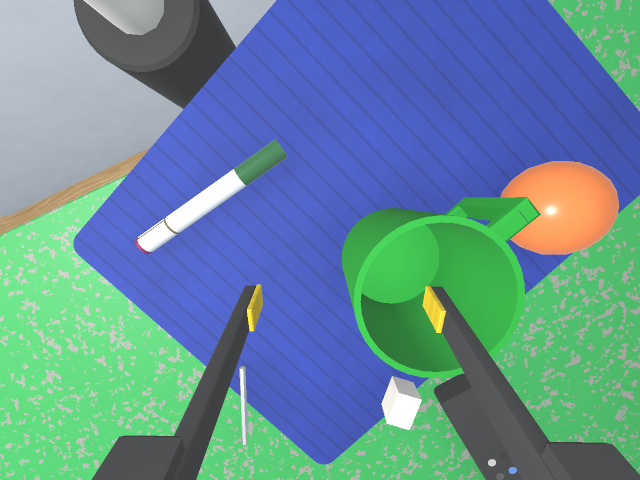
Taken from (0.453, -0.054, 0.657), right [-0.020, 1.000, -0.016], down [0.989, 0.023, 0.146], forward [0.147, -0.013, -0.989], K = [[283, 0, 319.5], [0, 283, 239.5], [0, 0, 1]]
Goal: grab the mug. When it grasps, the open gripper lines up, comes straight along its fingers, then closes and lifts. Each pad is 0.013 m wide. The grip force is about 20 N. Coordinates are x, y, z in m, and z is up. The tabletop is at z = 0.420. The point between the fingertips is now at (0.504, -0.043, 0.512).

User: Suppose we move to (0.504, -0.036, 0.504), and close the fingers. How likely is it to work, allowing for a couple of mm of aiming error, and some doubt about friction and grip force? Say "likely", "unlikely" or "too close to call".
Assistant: likely
